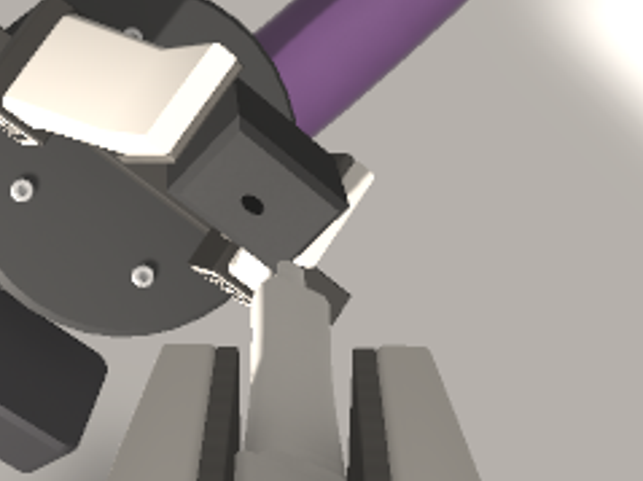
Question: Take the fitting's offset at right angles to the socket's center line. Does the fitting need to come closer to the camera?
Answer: No.

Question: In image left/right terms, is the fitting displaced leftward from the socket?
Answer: No

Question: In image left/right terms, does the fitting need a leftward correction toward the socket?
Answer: Yes

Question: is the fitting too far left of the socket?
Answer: no

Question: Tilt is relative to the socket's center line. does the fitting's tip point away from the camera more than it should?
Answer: yes

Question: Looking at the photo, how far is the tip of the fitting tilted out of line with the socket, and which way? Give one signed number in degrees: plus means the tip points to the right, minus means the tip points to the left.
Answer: 4°
